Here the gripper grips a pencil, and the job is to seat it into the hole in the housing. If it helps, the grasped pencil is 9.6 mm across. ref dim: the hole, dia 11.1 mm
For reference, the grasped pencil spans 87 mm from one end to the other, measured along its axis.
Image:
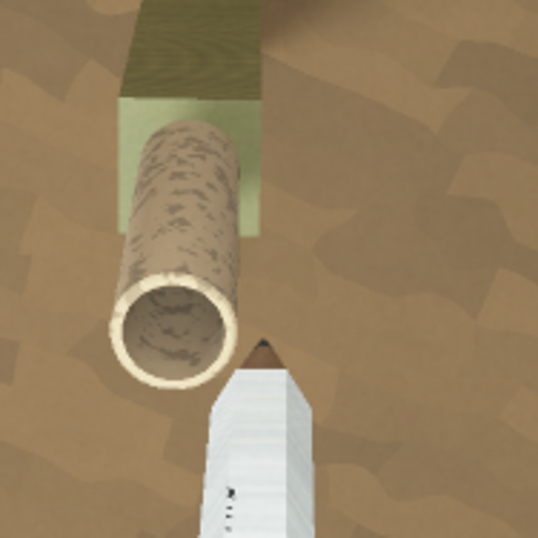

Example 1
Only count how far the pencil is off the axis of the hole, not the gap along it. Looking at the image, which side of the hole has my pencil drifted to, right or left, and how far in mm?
Right, 9.5 mm
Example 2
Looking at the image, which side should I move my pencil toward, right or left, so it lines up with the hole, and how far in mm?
Left, 9.5 mm
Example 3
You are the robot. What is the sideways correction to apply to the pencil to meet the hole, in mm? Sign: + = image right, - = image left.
-9.5 mm
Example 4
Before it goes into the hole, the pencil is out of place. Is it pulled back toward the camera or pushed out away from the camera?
Pulled back
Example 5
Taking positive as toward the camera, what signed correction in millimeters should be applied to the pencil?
-1.5 mm
